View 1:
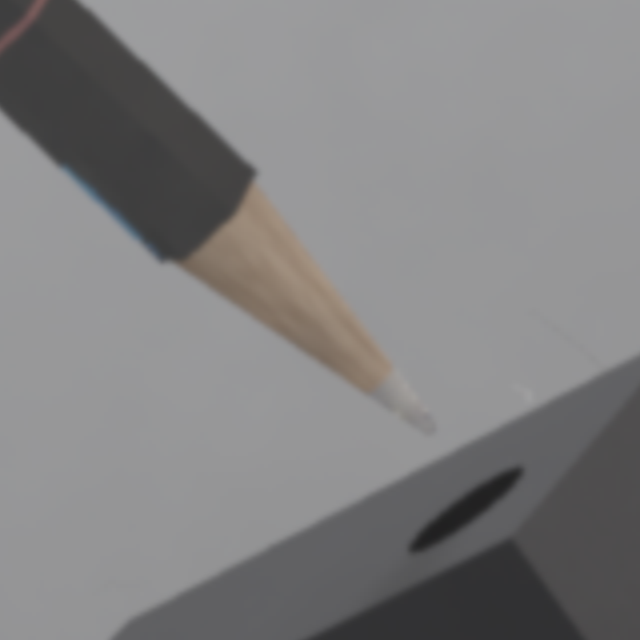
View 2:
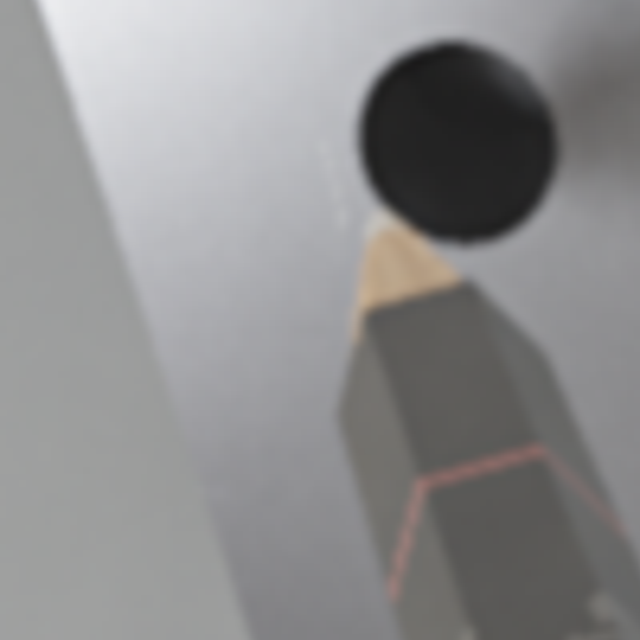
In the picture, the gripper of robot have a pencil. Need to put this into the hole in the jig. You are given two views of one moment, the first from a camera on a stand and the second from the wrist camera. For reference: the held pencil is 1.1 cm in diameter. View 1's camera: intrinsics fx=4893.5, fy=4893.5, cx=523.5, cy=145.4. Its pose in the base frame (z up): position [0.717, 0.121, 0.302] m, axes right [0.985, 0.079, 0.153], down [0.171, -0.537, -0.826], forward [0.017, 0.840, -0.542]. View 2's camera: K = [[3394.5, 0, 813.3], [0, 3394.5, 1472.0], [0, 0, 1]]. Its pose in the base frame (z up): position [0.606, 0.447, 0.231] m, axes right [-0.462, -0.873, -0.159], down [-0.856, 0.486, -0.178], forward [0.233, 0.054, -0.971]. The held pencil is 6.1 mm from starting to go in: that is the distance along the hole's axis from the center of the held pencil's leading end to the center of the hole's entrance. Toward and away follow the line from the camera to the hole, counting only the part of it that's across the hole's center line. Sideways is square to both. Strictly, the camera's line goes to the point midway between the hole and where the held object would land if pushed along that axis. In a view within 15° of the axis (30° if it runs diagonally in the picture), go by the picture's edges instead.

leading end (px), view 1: (433, 431)
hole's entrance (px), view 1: (465, 510)
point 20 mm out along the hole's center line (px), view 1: (322, 312)
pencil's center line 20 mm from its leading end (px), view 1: (263, 269)
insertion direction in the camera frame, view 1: [0.58, 0.81, 0.14]
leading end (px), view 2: (380, 220)
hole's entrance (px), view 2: (457, 145)
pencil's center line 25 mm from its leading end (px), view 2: (438, 376)
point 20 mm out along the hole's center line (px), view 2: (420, 266)
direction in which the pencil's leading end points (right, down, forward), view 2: [-0.21, -0.60, 0.77]
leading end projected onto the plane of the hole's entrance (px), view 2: (392, 184)
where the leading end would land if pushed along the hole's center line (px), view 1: (476, 490)

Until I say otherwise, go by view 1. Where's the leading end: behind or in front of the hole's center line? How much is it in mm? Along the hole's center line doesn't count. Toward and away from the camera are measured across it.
4.1 mm behind

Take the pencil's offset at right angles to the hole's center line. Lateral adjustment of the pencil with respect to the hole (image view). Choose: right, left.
Left

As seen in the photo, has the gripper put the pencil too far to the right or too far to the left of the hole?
It has put it too far to the right.

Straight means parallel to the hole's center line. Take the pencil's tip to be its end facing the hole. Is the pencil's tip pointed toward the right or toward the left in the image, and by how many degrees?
Toward the right, 9.9°

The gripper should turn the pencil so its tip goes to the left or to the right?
So the tip goes to the left.

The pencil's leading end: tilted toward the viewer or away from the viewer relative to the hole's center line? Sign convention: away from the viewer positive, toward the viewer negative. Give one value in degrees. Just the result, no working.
8.8

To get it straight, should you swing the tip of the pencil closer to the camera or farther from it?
closer
